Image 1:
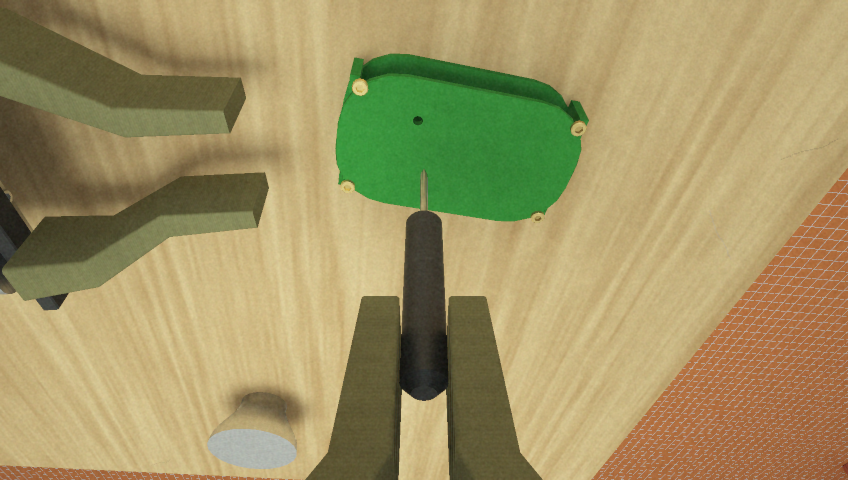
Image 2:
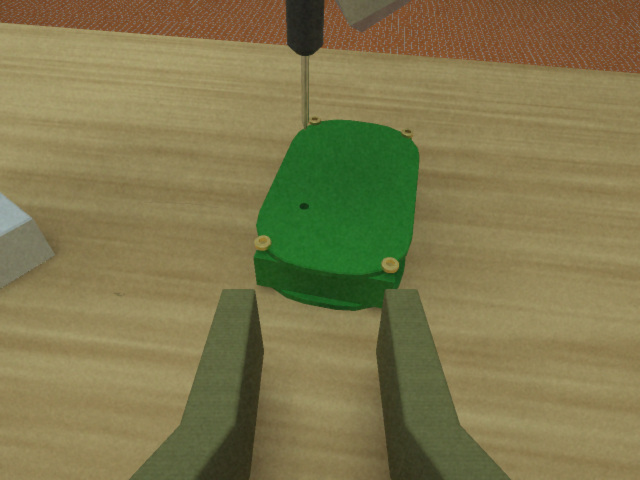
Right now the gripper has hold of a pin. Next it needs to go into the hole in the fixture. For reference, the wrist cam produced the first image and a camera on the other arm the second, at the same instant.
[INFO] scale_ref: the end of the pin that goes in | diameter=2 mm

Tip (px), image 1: (424, 169)
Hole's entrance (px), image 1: (417, 120)
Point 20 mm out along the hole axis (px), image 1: (417, 156)
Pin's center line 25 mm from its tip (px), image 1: (424, 229)
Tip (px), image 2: (305, 130)
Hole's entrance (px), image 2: (304, 206)
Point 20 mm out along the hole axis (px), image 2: (304, 152)
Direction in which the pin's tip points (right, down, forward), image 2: [-0.02, 0.69, 0.72]
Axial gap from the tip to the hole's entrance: 26.0 mm
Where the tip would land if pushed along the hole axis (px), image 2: (305, 202)
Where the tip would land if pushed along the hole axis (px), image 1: (423, 121)
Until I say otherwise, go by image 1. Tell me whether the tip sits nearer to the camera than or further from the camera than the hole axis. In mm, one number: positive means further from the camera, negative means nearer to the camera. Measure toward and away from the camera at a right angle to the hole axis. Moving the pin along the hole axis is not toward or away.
0.2
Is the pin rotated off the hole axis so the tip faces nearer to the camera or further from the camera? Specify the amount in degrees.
0 degrees
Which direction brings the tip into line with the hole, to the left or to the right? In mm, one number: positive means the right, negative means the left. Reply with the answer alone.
-1.8
